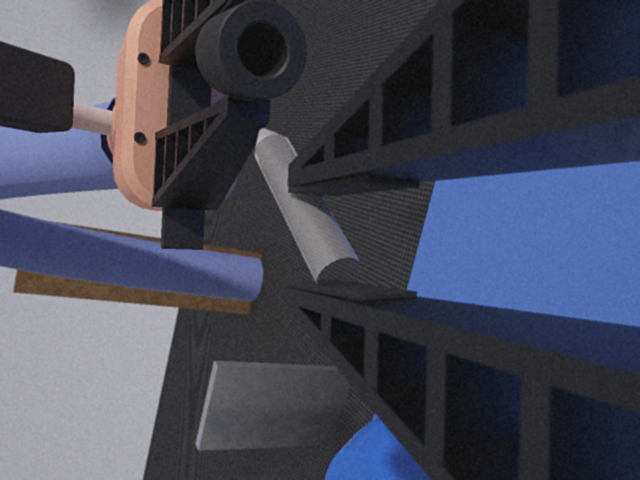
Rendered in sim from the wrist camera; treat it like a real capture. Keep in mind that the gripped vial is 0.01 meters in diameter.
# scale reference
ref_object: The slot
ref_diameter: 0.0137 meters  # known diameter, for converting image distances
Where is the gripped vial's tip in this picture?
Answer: x=263, y=132
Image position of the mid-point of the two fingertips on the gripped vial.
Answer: x=311, y=237
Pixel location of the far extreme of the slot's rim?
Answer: x=287, y=52
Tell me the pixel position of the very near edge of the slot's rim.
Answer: x=239, y=48
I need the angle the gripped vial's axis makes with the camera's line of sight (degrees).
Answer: 36
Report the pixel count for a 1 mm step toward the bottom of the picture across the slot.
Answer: 4.0
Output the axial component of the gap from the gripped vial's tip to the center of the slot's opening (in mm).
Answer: 1.5
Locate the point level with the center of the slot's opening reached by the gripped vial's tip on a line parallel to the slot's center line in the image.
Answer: x=261, y=132
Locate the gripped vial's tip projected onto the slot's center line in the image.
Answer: x=265, y=50
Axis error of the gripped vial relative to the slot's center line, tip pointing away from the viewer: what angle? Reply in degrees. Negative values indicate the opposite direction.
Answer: 0
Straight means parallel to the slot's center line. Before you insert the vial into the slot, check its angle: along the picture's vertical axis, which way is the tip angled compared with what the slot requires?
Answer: Up
